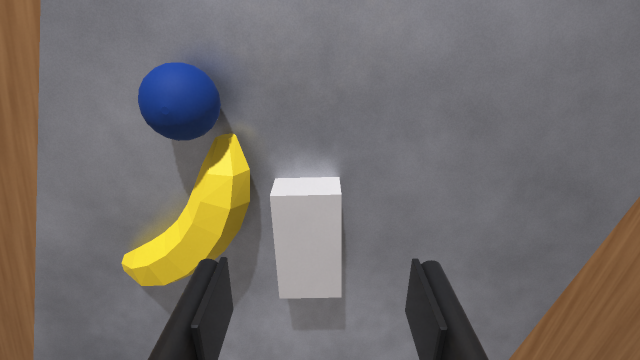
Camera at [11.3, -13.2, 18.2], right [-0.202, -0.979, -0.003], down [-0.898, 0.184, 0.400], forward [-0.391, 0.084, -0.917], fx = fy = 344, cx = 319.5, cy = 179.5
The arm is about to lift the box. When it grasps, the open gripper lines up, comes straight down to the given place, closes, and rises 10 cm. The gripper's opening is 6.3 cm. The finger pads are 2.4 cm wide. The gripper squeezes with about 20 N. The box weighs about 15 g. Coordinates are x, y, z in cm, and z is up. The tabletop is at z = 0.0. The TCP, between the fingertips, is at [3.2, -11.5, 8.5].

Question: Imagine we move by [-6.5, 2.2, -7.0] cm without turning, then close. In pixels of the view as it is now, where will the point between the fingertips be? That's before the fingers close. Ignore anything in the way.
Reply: [306, 295]

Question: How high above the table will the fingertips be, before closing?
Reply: 1.5 cm

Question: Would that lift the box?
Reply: Yes.
